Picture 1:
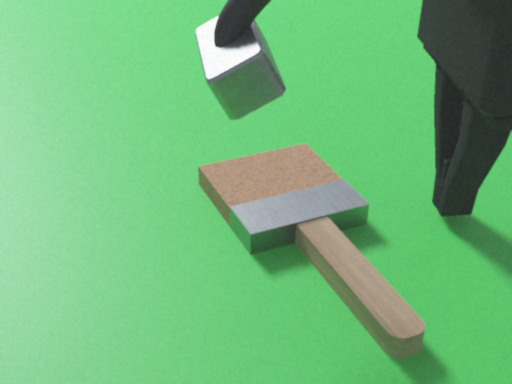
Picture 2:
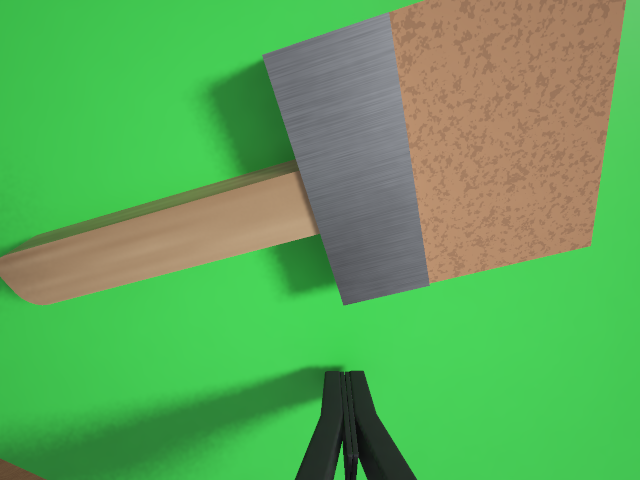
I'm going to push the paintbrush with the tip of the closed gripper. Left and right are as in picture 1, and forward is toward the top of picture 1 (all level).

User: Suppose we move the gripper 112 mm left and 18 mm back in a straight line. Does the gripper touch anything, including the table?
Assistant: Yes
